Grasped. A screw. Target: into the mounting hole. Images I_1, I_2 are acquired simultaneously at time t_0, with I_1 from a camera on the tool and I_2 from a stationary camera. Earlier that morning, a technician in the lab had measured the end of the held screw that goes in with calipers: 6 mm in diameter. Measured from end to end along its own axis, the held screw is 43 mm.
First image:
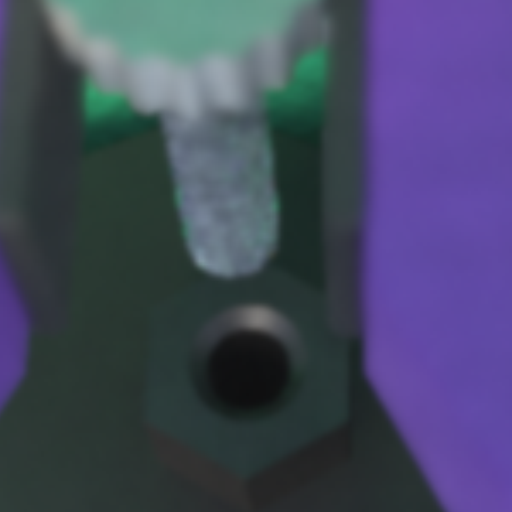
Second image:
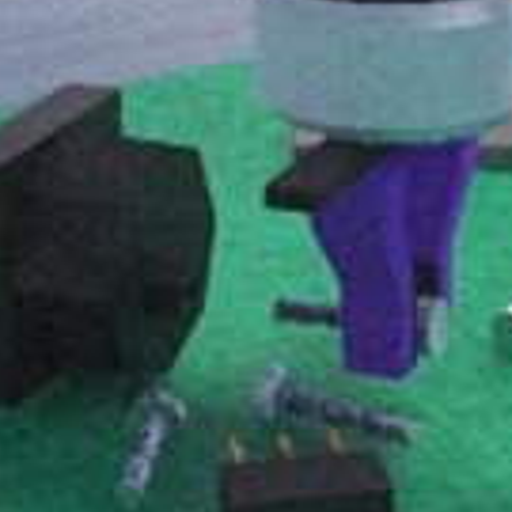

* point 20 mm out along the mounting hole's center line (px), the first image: (231, 267)

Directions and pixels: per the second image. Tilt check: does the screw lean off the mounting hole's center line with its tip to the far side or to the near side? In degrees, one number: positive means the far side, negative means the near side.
1

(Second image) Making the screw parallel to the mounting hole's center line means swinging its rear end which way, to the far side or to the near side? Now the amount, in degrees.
1° to the far side
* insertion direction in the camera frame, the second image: [-0.89, -0.08, 0.44]
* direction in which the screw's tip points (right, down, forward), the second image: [-0.89, -0.05, 0.46]
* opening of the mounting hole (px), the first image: (247, 363)
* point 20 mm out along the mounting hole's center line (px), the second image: (265, 303)
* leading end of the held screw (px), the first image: (232, 234)
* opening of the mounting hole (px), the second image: (193, 292)
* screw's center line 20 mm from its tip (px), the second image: (351, 318)
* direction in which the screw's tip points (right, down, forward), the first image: [-0.01, 0.46, 0.89]
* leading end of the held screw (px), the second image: (277, 309)
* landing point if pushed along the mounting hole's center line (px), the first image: (251, 349)
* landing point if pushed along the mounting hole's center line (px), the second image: (193, 296)
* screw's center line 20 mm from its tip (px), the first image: (214, 116)

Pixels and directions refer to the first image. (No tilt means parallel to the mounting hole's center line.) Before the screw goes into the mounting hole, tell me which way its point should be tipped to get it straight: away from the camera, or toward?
Toward

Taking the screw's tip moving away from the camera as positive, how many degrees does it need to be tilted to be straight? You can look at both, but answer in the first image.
-2°
